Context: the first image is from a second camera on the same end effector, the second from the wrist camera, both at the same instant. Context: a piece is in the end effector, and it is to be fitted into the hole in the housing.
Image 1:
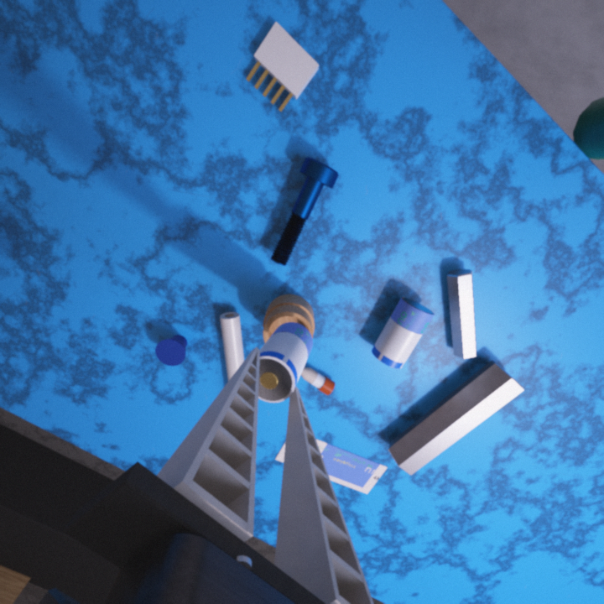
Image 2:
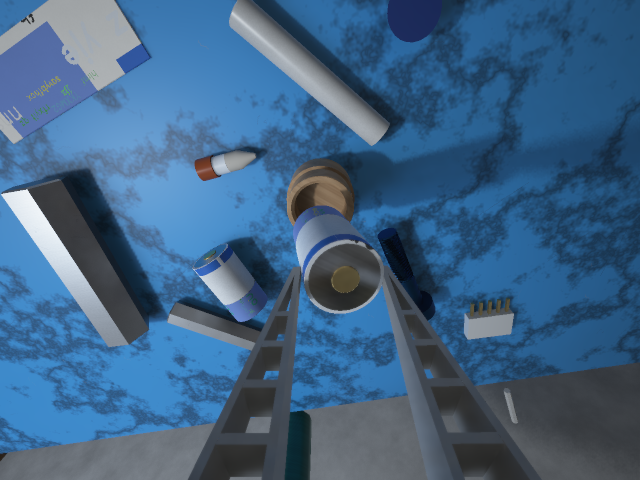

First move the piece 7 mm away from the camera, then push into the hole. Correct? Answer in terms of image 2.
Not yet. That move goes the wrong way. Tilt the piece's back end 9° left and 8° away from the camera, pivoting on its leading end. Shift the piece 7 mm towards the camera. Then push it straight in.

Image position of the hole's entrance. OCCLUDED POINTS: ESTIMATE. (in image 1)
(287,335)

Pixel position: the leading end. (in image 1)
(292,341)

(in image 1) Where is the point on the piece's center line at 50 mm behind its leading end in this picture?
(274,371)

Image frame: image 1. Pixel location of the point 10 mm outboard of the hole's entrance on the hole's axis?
(287,340)

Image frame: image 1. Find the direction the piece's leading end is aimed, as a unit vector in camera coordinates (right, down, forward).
[0.22, -0.28, 0.93]

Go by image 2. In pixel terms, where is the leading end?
(320,232)

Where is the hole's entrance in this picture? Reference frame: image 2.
(320,209)

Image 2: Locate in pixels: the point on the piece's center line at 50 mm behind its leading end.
(339,267)

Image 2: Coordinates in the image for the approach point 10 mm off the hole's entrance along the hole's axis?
(320,215)

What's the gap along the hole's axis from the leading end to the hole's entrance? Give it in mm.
20 mm

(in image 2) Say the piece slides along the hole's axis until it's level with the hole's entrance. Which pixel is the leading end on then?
(320,218)

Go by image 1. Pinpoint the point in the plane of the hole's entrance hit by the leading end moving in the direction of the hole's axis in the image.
(293,330)
